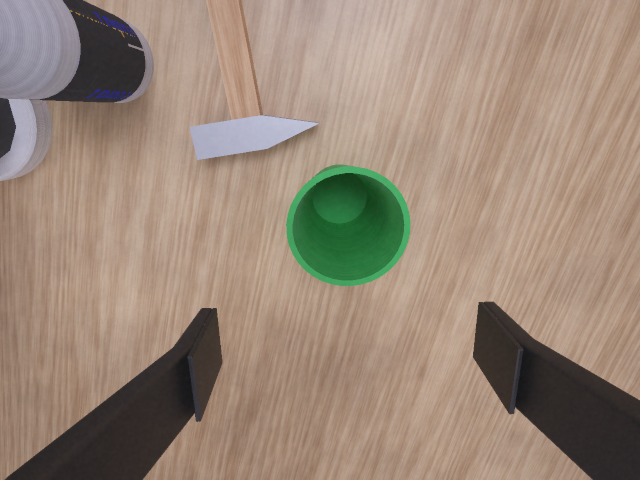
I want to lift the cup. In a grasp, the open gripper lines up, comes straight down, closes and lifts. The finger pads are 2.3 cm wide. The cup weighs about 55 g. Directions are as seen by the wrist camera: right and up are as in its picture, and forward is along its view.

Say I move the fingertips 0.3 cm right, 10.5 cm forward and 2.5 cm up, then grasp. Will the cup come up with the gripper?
Yes.

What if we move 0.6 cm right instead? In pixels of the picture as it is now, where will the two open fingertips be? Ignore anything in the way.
(235, 335) and (490, 329)

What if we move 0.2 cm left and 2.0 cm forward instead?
(227, 324) and (452, 319)
